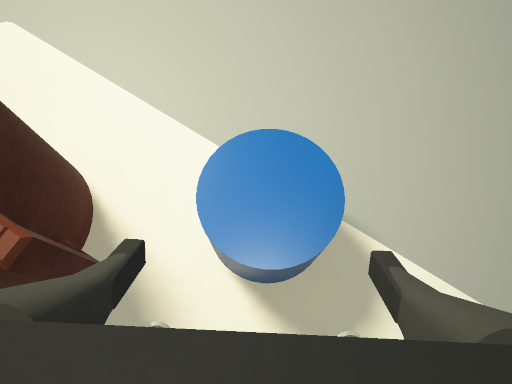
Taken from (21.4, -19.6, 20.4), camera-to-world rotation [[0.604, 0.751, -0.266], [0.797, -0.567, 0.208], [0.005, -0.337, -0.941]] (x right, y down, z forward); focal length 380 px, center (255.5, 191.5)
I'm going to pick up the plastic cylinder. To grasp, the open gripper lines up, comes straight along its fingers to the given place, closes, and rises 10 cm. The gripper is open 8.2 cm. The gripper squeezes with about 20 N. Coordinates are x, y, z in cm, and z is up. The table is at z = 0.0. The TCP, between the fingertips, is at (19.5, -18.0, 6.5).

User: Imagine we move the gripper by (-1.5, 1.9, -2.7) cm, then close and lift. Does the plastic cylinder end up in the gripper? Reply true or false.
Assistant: true

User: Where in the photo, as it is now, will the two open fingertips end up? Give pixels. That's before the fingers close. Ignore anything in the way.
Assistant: (180, 212) and (359, 220)
